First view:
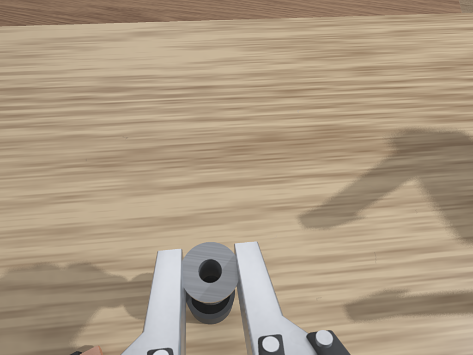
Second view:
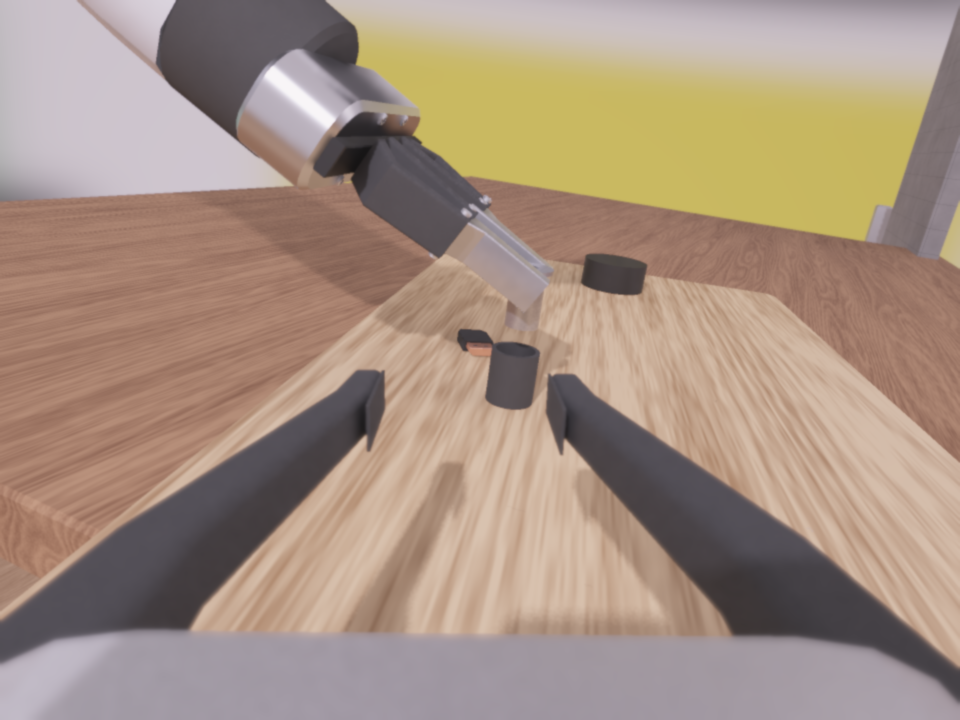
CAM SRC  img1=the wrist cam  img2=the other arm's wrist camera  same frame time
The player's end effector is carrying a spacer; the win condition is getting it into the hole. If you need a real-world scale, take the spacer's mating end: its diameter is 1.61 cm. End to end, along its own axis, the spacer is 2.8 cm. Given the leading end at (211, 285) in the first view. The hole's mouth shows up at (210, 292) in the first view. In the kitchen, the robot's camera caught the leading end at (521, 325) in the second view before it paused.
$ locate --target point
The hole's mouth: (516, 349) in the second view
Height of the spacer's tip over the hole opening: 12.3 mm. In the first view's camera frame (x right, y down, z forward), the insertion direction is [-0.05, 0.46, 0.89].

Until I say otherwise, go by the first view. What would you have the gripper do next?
It's lined up and straight, so guide it straight in.
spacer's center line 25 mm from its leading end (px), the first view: (210, 272)
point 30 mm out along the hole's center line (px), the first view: (208, 279)
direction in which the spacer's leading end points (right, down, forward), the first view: [-0.05, 0.46, 0.89]
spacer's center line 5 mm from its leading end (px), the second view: (522, 315)
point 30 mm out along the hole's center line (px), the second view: (525, 288)
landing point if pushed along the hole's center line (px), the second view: (517, 350)
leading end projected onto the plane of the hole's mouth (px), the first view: (211, 290)
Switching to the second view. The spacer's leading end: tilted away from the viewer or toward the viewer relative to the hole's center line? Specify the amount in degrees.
0°
